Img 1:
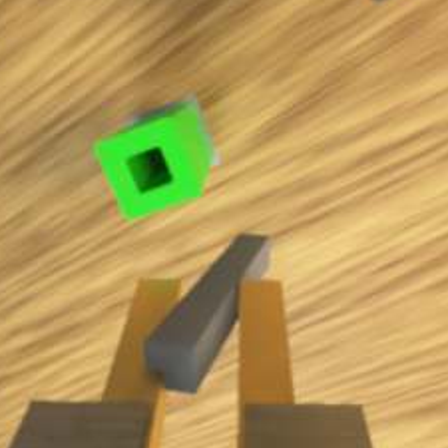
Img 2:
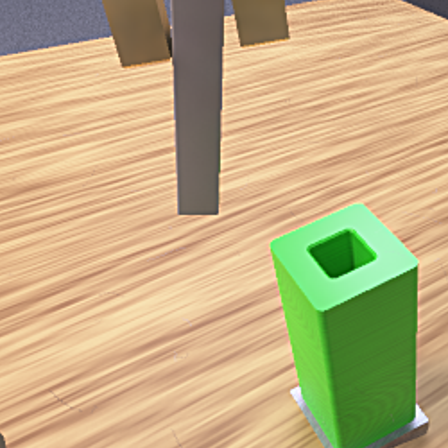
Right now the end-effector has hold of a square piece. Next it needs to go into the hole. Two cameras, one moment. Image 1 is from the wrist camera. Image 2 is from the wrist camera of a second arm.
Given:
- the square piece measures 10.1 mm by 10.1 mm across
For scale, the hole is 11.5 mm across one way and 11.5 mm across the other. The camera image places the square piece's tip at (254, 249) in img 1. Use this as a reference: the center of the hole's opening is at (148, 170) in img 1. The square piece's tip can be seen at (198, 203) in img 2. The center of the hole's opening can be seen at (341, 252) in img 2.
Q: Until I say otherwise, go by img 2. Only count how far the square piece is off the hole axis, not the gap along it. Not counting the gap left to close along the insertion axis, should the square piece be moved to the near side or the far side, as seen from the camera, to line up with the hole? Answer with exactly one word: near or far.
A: near
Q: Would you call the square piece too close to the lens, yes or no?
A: No
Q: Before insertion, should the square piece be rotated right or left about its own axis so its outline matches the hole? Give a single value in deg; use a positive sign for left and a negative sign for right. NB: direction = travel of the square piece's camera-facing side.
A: -21
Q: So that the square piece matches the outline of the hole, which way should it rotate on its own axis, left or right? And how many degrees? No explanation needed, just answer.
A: 21 degrees right
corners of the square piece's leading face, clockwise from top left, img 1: (241, 234), (268, 236), (268, 263), (240, 261)
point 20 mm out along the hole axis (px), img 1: (136, 184)
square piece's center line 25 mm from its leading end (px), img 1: (235, 276)
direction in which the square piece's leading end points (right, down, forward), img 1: [0.22, -0.28, 0.93]
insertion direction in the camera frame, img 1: [0.00, -0.31, 0.95]
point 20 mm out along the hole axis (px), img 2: (334, 183)
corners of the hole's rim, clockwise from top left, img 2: (306, 248), (350, 228), (377, 257), (331, 278)
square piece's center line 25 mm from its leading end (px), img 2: (197, 118)
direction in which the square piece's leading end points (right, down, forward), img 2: [-0.10, 0.70, 0.71]
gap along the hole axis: 1.2 mm
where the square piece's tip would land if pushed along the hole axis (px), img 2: (199, 207)
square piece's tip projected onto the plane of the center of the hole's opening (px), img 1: (254, 248)
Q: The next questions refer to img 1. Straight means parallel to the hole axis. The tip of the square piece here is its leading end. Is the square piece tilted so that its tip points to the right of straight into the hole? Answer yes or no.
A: yes
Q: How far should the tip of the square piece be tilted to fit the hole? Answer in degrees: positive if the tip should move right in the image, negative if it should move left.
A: -13°
